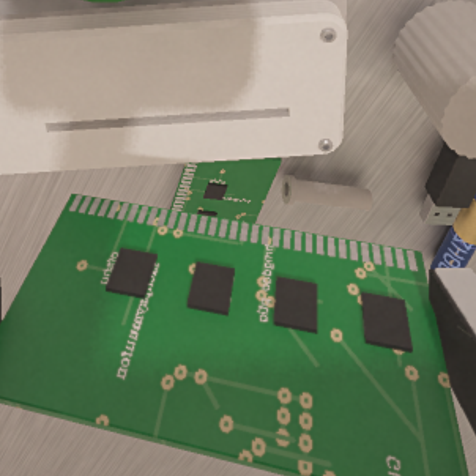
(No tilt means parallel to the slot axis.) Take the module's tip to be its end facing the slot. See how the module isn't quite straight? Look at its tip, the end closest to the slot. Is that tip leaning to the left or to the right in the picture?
Right
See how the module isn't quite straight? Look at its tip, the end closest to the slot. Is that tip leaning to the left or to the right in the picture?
Right
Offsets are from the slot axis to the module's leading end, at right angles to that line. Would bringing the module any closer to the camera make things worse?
Yes
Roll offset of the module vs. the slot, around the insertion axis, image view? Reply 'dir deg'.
cw 4
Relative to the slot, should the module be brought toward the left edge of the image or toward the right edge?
It should be brought toward the left edge.
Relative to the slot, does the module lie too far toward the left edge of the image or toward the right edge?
It lies too far toward the right edge.
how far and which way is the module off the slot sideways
16.5 mm right
